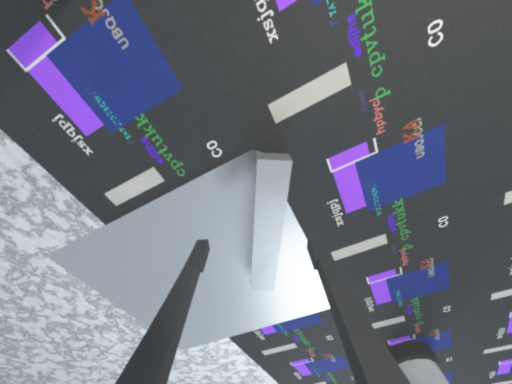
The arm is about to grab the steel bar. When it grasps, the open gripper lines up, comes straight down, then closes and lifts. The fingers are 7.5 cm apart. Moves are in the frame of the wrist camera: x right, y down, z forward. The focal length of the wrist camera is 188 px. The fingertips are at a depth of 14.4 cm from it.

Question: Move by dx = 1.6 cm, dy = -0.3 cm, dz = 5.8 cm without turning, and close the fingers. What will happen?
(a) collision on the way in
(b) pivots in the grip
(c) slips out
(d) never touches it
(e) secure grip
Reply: e
